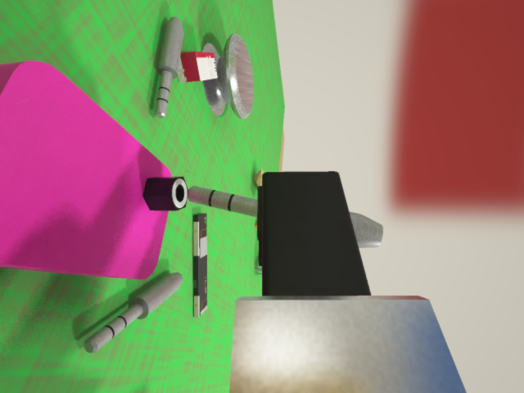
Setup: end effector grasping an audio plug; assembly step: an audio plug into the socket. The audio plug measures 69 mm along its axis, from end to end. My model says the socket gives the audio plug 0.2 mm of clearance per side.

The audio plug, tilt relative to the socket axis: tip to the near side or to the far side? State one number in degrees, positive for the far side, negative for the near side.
0
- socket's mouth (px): (180, 193)
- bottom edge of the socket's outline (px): (180, 202)
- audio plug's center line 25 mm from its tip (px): (253, 207)
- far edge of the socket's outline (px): (184, 193)
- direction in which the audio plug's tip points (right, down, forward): [-0.96, -0.21, 0.19]
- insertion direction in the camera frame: [-0.98, 0.00, 0.20]
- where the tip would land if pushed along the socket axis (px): (180, 193)
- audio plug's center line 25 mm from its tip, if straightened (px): (254, 193)
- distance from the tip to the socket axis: 0.0 mm
